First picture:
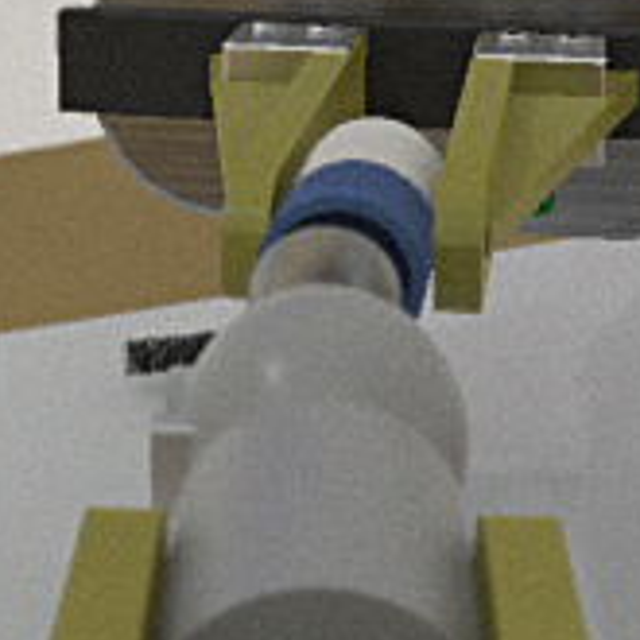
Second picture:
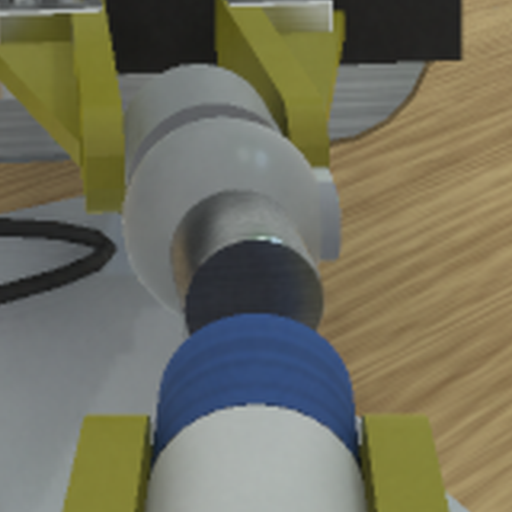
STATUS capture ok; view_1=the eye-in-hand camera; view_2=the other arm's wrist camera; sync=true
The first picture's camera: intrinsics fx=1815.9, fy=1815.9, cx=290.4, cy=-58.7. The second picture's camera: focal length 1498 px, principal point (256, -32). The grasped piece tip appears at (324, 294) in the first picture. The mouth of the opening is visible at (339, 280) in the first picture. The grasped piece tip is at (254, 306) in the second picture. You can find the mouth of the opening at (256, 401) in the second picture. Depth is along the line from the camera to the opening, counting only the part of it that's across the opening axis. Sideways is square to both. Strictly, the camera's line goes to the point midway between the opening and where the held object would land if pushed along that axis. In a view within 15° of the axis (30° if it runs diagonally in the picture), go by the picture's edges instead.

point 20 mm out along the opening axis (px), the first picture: (308, 357)
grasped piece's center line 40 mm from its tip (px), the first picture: (321, 560)
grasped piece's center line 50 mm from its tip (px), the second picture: (202, 155)
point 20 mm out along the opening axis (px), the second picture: (256, 289)
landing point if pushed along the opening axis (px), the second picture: (253, 373)
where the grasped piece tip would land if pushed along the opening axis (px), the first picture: (341, 253)

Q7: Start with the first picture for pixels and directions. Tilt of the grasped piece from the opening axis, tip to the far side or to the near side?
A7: near side

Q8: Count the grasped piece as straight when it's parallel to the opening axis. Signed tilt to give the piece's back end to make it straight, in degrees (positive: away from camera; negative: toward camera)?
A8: -3°

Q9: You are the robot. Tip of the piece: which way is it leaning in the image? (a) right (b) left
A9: b

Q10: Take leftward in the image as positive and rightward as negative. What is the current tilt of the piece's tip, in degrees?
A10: 9°

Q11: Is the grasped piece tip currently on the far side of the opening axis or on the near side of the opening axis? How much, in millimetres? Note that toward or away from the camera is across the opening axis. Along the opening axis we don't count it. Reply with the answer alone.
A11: near side, 2.5 mm
